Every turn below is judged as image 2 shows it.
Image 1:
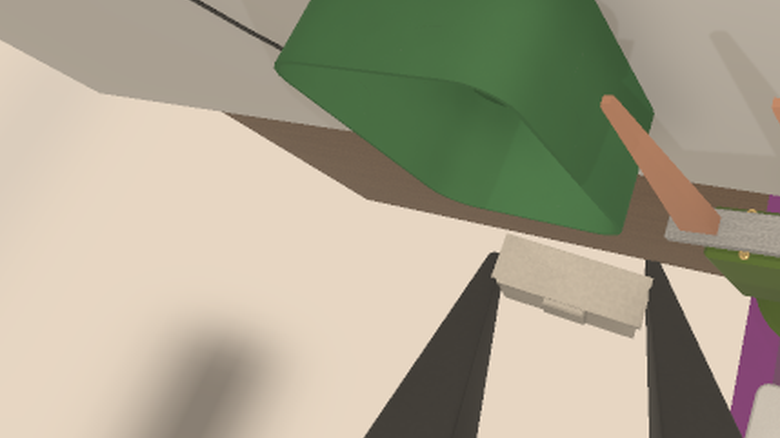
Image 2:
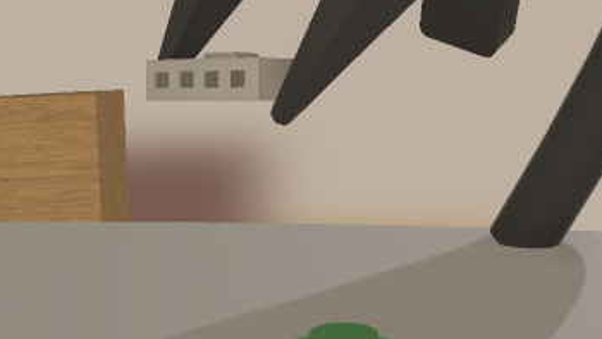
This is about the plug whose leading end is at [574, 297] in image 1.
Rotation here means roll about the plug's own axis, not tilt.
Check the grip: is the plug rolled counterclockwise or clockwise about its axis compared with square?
Counterclockwise

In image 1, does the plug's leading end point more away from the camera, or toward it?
Away

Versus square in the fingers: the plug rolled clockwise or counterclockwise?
Counterclockwise
